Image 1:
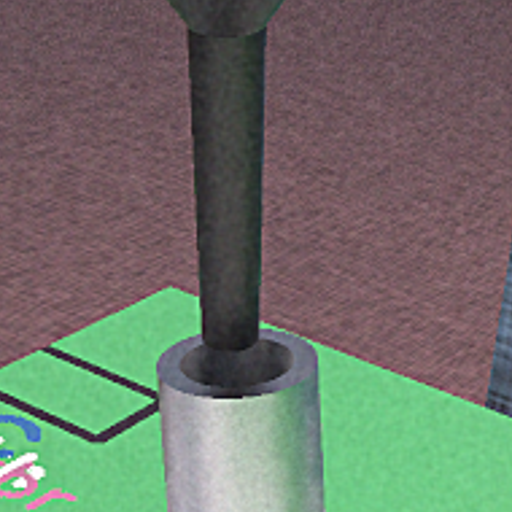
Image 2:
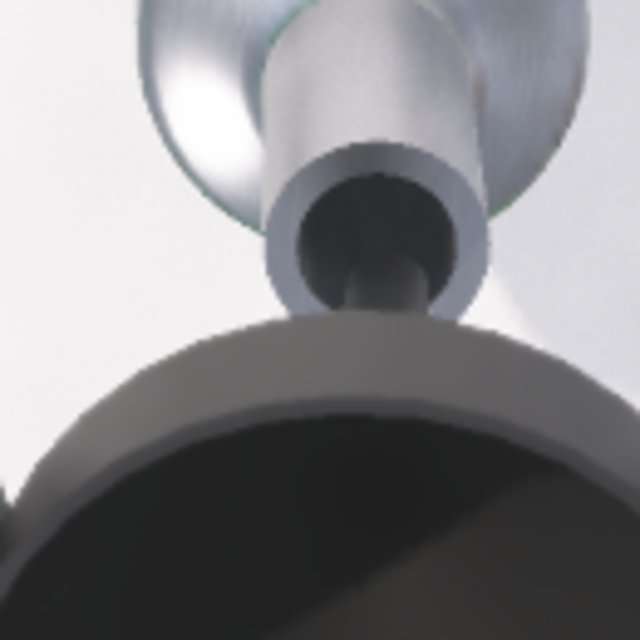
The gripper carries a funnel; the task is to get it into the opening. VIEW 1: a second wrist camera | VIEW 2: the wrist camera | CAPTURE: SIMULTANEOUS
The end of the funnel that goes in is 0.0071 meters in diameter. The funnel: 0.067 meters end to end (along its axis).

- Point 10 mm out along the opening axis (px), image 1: [231, 264]
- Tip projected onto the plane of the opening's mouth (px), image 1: [231, 352]
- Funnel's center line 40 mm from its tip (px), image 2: [374, 548]
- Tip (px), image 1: [230, 335]

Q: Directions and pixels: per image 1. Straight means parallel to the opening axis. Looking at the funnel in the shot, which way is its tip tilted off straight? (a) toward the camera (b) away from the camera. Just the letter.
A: b
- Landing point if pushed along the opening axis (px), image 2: [386, 278]

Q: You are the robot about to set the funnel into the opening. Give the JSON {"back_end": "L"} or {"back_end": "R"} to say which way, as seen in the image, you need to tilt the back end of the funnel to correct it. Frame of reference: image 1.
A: {"back_end": "L"}
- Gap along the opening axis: 1.7 mm
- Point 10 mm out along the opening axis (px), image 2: [382, 324]
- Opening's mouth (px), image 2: [377, 249]
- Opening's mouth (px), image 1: [237, 361]
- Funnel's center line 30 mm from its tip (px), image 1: [227, 50]
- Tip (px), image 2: [387, 290]

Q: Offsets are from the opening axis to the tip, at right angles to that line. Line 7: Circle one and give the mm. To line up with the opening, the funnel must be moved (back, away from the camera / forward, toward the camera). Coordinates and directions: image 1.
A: Forward, toward the camera, 2.1 mm

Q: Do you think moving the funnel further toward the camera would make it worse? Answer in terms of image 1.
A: No

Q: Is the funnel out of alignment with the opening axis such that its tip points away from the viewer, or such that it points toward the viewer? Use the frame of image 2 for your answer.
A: Away

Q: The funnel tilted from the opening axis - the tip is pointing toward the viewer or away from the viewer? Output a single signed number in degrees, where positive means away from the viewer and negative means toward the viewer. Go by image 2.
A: 8.7
